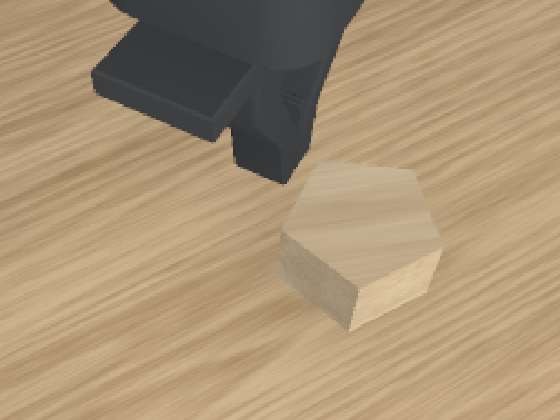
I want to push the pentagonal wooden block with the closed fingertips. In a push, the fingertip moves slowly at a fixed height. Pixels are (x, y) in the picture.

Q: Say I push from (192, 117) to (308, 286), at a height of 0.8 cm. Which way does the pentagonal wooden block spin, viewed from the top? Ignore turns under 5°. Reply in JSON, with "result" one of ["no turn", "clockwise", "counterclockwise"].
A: {"result": "counterclockwise"}
